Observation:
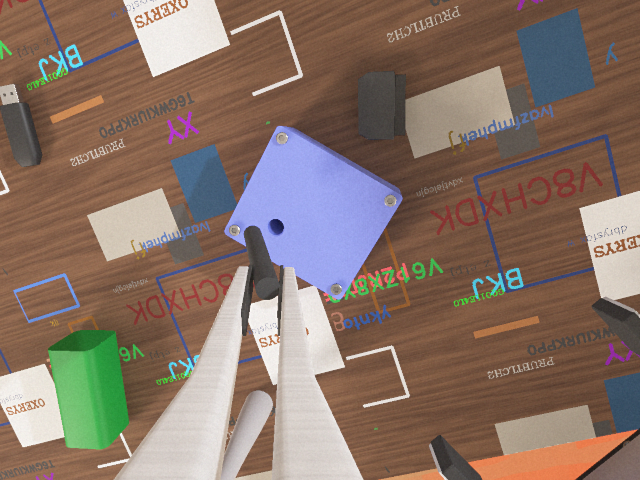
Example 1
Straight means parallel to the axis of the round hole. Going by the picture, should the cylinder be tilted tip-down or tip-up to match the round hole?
tip-down

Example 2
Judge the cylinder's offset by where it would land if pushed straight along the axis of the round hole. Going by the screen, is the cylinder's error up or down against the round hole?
The error is up on the screen.

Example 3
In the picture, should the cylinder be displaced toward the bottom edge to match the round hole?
Yes

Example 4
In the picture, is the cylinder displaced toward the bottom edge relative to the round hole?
No

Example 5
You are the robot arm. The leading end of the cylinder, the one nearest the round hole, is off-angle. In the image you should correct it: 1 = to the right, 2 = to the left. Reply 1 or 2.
1

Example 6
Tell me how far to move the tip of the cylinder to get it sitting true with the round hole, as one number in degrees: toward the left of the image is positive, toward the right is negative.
-20°

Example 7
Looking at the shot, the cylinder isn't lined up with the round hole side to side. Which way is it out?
Left

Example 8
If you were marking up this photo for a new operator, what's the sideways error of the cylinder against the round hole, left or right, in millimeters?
Left, 6 mm
